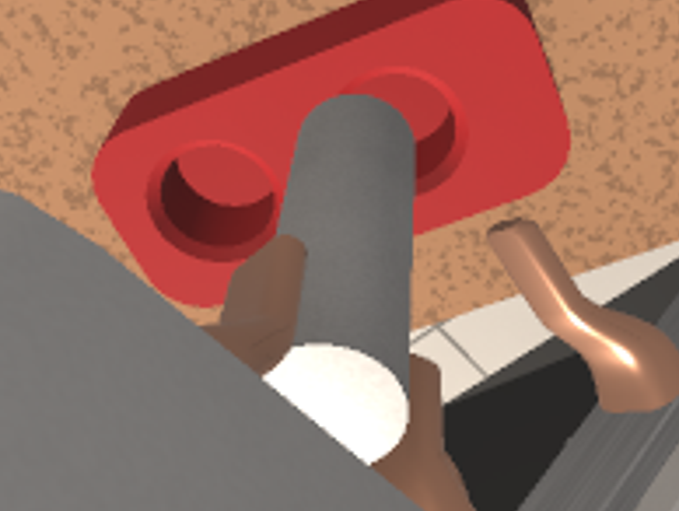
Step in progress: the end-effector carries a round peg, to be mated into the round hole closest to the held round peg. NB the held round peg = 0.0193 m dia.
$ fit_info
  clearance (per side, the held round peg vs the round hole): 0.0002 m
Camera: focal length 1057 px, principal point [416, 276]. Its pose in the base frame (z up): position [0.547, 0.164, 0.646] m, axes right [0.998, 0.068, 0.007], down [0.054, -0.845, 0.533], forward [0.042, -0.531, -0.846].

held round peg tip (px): [356, 148]
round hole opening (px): [396, 134]
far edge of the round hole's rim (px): [392, 187]
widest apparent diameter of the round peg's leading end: 118 px
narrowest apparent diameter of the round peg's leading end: 104 px
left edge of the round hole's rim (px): [336, 130]
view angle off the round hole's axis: 25°
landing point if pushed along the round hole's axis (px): [356, 143]
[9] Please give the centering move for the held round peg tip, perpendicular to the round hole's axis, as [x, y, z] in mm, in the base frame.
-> [6.5, 1.9, 0.0]
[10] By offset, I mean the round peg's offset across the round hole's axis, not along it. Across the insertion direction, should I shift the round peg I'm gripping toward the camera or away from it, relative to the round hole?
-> I should shift it toward the camera.
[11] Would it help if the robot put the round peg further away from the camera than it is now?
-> No
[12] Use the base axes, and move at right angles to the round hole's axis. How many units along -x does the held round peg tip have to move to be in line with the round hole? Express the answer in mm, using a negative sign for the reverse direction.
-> -6.5
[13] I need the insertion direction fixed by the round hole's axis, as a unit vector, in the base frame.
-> [0.00, 0.00, -1.00]
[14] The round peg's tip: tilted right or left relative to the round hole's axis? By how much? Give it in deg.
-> right, 1°
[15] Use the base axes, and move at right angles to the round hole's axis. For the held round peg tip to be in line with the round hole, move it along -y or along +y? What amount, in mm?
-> +y, 1.9 mm
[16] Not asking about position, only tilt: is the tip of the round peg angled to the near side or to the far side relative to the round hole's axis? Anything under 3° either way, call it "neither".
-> neither
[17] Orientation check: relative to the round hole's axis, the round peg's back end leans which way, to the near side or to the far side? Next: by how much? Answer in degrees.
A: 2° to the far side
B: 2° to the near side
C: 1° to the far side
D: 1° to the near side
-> A
